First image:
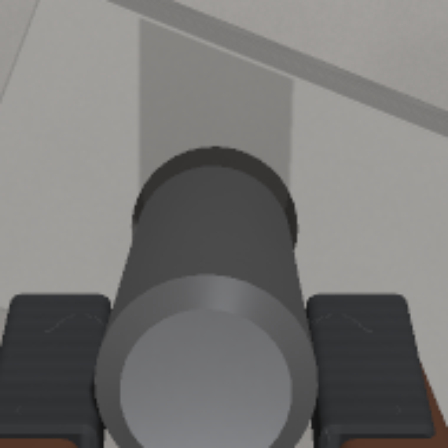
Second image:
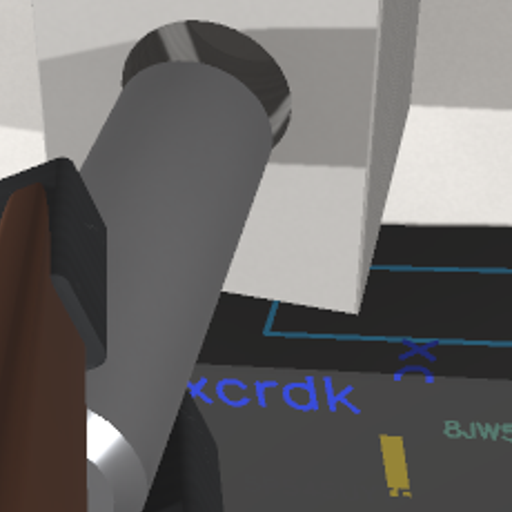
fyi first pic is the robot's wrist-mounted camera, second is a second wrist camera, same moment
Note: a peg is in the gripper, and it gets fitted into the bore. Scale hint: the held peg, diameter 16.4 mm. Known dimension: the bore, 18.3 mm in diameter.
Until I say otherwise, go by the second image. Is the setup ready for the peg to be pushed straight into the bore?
Yes. It's lined up and straight, so guide it straight in.
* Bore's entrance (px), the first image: [214, 228]
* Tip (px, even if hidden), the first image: [213, 238]
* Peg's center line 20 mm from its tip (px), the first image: [210, 286]
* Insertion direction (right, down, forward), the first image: [0.01, -0.17, 0.99]
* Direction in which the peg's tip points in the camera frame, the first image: [0.01, -0.17, 0.99]
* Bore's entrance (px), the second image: [205, 96]
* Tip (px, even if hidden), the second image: [197, 118]
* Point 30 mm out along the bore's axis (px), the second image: [120, 280]
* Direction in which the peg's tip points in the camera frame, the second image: [0.29, -0.58, 0.76]
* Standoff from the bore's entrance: 4.0 mm
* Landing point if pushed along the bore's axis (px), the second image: [207, 97]
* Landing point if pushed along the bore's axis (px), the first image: [213, 230]
